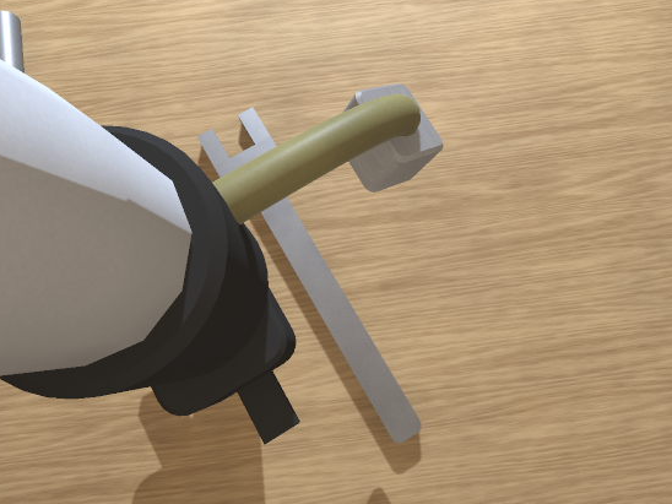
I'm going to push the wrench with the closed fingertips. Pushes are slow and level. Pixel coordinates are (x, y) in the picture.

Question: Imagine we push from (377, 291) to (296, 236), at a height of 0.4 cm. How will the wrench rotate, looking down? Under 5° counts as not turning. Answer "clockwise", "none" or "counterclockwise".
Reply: none
